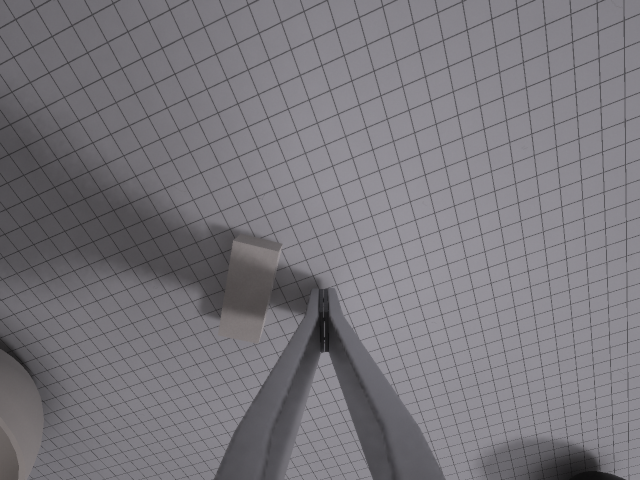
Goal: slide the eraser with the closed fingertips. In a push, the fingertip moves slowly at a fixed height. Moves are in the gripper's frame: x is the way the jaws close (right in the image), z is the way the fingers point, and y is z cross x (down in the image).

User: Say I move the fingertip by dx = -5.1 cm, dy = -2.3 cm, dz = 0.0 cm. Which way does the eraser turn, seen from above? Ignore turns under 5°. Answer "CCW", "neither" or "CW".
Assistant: CCW

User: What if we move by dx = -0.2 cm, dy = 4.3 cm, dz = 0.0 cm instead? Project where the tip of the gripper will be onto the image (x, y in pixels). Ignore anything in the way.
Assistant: [321, 374]
